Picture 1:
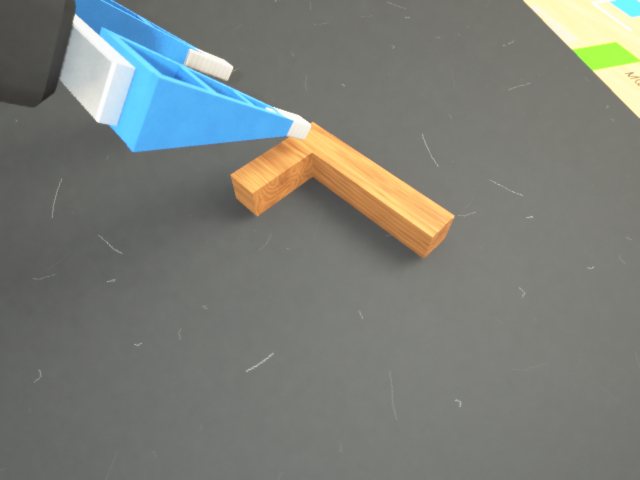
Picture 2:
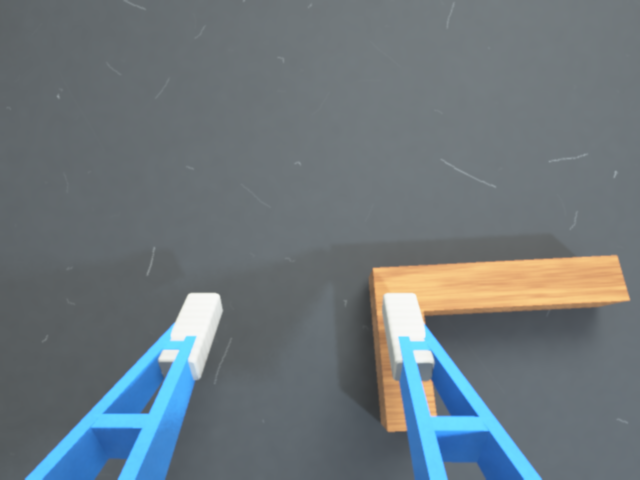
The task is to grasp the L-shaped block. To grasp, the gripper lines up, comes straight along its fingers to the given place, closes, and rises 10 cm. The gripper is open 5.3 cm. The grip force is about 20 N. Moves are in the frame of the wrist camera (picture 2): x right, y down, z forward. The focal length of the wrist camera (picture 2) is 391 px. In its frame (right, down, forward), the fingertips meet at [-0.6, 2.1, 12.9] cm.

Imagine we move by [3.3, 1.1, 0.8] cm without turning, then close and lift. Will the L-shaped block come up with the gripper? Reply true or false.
true
